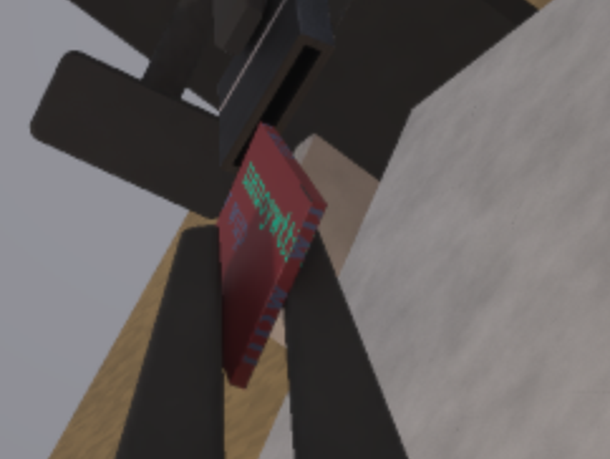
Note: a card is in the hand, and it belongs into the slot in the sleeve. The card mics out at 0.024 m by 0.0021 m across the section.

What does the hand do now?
Tilt the card's rear end 9° to the left and 20° away from the viewer, pivoting on its leading end. Shift the card 7.0 mm to the right and 0.8 mm toward the viewer. Then guide it straight in.
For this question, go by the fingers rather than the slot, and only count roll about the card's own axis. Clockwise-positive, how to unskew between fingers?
-26°
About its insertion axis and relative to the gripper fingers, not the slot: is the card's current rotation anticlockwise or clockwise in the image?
clockwise
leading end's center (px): (232, 202)
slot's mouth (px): (275, 109)
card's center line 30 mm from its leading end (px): (275, 289)
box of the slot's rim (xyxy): [231, 44, 322, 171]
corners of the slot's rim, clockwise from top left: (304, 44), (322, 51), (248, 171), (231, 164)
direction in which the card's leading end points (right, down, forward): [-0.17, -0.19, 0.97]
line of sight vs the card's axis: 22°
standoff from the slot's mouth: 20.0 mm
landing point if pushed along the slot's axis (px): (230, 116)
